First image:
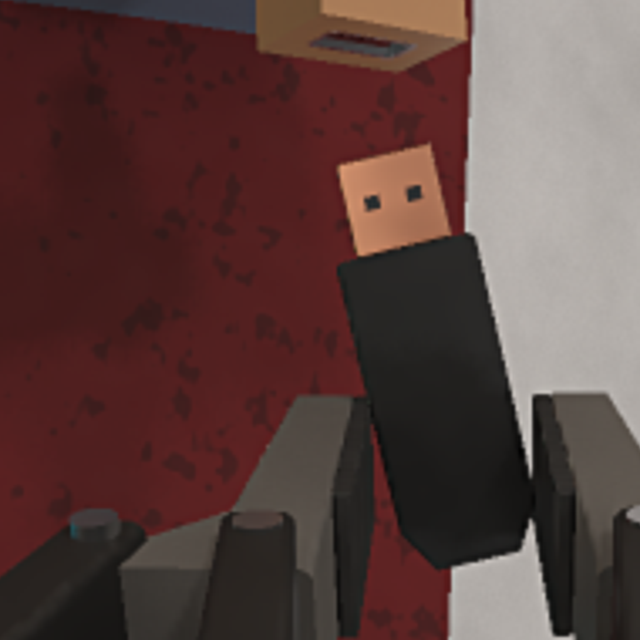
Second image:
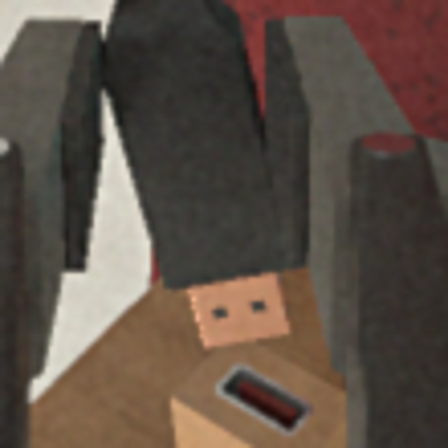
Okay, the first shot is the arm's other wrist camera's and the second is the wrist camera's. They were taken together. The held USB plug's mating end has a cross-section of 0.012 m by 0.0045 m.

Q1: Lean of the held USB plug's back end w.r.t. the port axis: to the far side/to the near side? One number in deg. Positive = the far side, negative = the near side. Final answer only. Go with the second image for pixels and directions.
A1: 8

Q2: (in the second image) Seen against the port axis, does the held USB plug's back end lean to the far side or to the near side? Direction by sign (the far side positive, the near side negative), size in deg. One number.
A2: 8

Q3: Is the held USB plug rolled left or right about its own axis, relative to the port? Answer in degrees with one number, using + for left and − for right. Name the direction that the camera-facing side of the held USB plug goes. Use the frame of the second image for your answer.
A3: -39

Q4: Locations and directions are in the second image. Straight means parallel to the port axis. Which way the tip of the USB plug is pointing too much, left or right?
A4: It points too much to the right.

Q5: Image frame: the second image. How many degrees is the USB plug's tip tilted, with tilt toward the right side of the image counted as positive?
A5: 9°
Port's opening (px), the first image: (362, 45)
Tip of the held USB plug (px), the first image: (383, 155)
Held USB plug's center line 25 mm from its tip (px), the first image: (428, 349)
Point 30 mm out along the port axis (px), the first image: (377, 274)
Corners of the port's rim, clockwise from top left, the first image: (311, 44), (333, 32), (412, 46), (390, 57)
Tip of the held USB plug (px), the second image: (247, 330)
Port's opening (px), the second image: (264, 398)
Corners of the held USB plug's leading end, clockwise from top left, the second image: (204, 326), (289, 311), (291, 334), (204, 349)
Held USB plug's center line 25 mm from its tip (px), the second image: (207, 183)
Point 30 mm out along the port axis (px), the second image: (255, 250)
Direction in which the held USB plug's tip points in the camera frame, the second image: [0.22, 0.88, 0.41]
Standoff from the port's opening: 15.0 mm
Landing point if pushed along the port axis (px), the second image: (252, 400)
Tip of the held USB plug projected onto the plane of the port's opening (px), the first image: (376, 43)

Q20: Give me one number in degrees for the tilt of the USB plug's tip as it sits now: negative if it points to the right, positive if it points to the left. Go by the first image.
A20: +9°

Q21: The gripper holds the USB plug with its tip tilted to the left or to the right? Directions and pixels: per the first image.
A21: The tip is tilted to the left.
